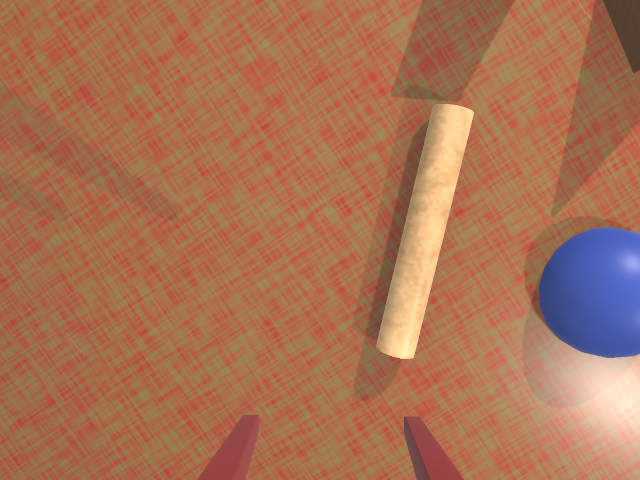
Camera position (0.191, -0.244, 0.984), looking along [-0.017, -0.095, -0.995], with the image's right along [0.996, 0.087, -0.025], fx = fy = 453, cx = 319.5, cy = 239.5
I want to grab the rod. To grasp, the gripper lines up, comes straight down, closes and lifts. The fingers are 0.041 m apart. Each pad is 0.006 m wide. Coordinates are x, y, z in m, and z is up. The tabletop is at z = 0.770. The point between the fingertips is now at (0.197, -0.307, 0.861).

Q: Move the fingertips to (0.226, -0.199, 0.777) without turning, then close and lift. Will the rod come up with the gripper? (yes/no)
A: no
